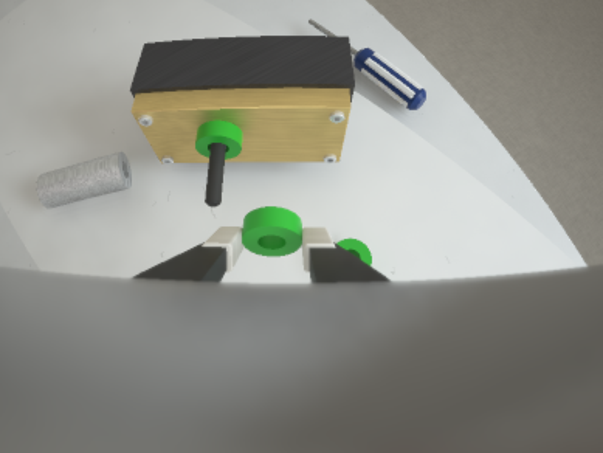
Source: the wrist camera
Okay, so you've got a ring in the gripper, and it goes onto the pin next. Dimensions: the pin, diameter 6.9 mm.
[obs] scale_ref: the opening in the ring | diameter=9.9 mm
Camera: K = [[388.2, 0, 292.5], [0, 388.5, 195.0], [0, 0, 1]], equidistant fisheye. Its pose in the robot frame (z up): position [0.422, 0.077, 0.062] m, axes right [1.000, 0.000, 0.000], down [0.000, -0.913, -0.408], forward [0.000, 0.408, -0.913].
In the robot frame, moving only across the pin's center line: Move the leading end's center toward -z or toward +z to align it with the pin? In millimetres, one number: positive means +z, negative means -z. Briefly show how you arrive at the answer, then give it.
Move to the right ≈ -23.4 mm, along [0.99, 0.00, -0.14]
Move away from the viewer ≈ 19.7 mm, along [-0.14, 0.00, -0.99]
z: -23.4 × -0.14 + 19.7 × -0.99 = -16.2 mm
Final answer: -16.2
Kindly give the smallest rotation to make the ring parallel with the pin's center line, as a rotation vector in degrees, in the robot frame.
[13, 0, 0]
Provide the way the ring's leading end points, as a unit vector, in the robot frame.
[0.00, 0.97, -0.23]
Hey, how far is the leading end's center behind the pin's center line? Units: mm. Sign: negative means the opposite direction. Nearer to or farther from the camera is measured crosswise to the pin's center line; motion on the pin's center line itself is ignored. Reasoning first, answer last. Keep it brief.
Leading end at (272, 223), pin at (212, 204)
Gap along the axis ≈ 13.7 mm
Pushed straight on, it lands at (273, 188)
Its miss has a component of 20.1 px toward the viewer
Scale that way ≈ 1.02 px/mm
Offset = 20.1 / 1.02 = 19.7 mm
Final answer: -19.7
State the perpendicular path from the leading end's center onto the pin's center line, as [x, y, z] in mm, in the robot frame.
[-26.0, 0.0, -16.1]
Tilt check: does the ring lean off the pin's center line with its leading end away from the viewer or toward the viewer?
Away
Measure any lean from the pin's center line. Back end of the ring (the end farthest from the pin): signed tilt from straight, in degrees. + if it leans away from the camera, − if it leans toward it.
-13°
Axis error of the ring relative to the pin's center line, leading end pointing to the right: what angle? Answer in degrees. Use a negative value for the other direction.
+2
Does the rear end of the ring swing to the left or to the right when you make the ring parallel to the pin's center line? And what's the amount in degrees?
Right, 2 degrees
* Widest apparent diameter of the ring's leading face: 58 px
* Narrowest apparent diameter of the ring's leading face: 32 px
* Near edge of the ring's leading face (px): (275, 206)
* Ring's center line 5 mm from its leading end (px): (272, 234)
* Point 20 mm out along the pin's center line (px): (209, 251)
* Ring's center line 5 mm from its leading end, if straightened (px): (272, 236)
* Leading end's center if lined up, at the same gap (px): (210, 236)
